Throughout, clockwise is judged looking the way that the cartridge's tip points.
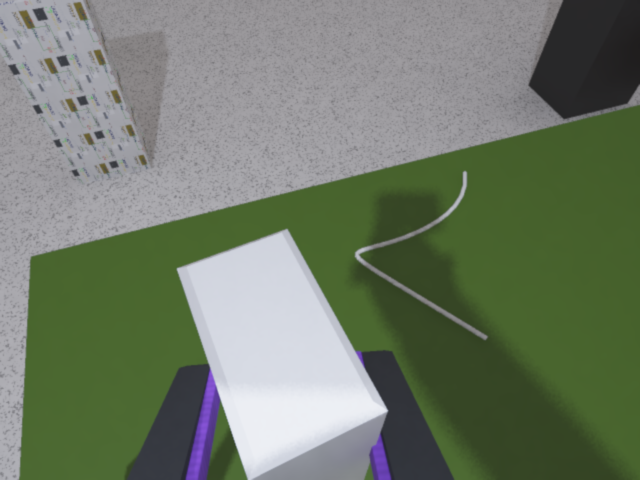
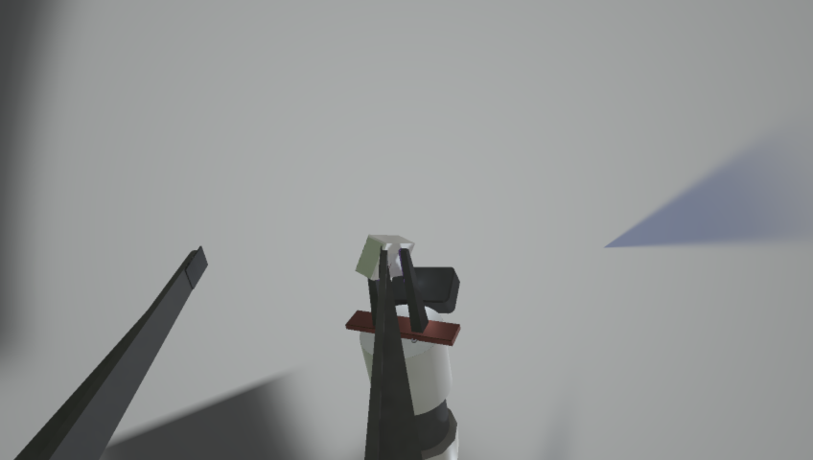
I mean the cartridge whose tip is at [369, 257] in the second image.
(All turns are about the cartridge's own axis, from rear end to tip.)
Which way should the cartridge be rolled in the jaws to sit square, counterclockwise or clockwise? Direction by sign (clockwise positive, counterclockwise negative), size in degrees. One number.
+21
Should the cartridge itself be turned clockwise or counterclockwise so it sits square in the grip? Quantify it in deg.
clockwise, 21°
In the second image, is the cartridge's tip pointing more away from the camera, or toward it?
toward
